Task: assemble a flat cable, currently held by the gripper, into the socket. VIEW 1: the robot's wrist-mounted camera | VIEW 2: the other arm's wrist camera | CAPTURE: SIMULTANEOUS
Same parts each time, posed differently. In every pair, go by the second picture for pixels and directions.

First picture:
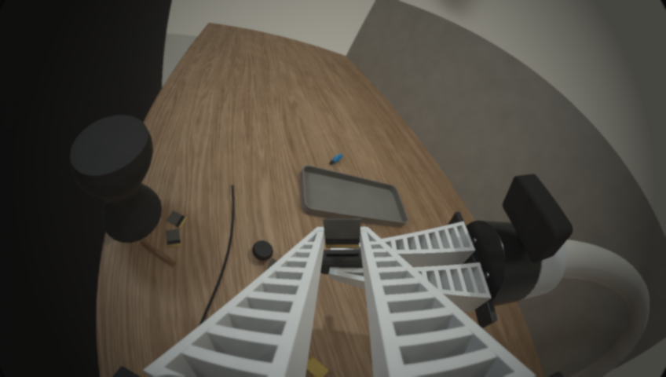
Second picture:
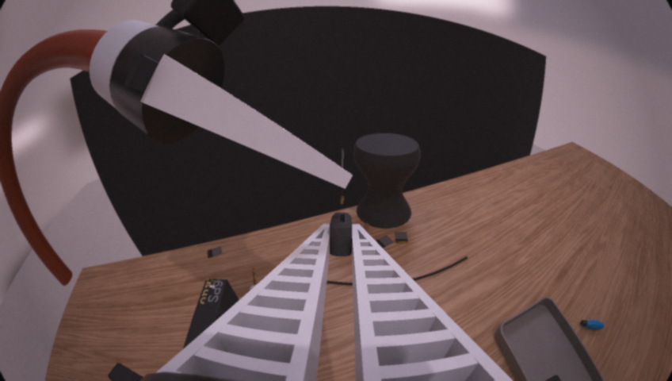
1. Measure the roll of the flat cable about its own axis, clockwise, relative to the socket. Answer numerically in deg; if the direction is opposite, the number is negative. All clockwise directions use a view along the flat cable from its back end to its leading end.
0
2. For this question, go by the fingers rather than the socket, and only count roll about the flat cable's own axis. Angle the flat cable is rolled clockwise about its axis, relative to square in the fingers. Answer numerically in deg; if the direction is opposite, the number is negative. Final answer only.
0

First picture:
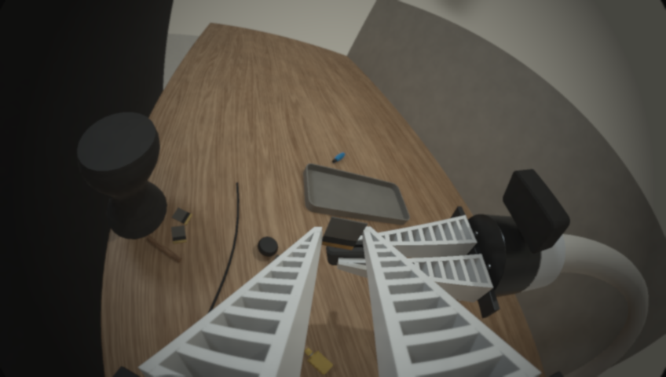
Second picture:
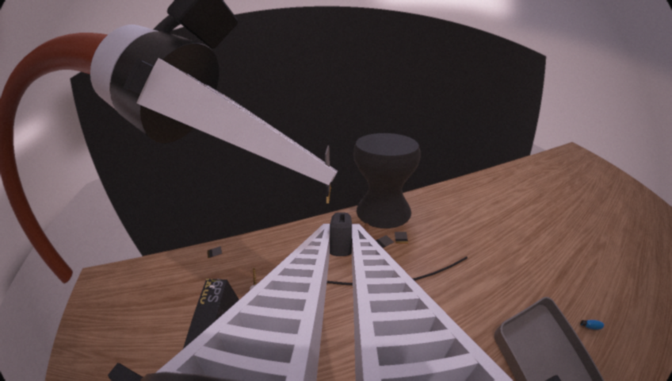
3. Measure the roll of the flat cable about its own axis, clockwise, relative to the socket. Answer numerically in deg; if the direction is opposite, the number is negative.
0
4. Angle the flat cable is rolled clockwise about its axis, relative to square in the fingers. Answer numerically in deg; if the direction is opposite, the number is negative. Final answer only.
0

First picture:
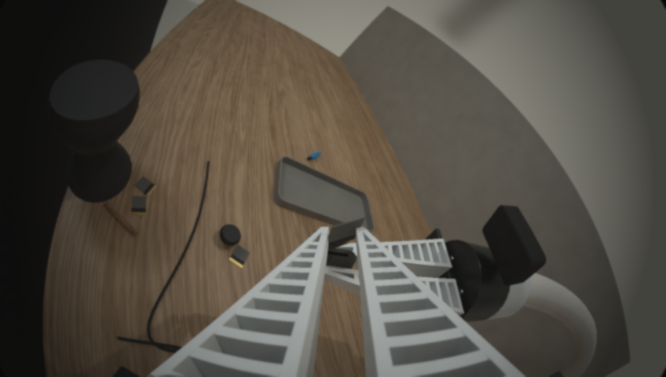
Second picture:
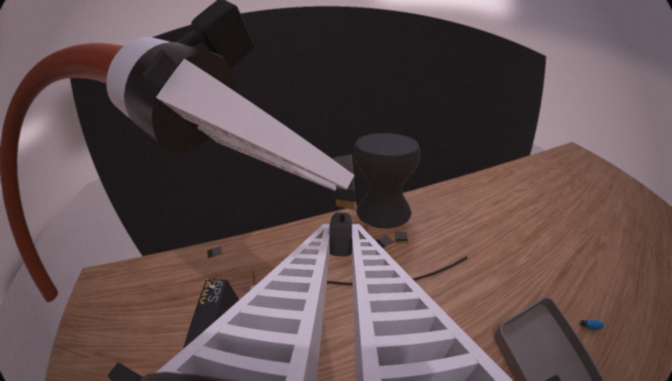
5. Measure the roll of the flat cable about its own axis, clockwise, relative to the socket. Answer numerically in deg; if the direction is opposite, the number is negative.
-28
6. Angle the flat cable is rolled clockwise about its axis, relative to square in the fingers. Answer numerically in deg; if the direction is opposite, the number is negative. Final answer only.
-26

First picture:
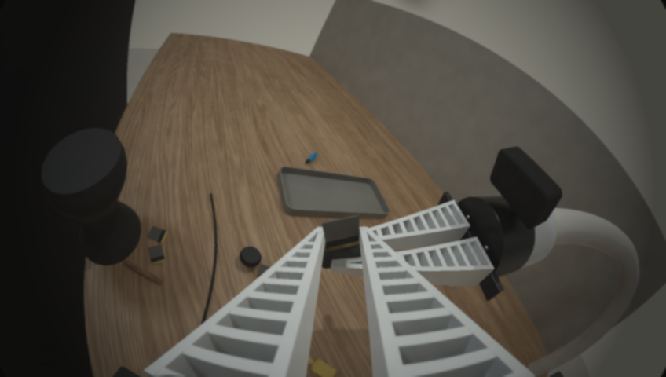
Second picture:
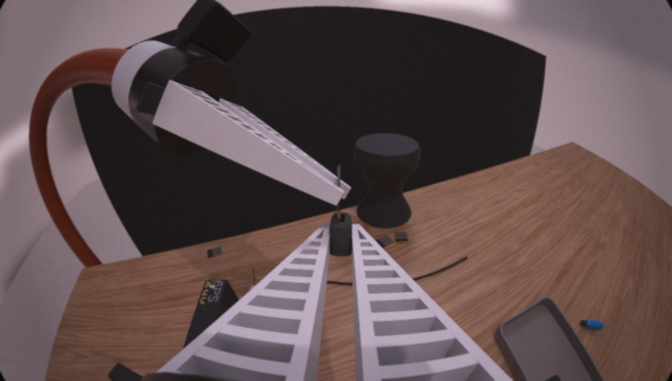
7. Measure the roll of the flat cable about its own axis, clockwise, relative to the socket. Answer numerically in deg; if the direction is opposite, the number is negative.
-3
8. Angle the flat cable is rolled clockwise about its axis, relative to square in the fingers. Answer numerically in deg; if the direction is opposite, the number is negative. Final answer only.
-12
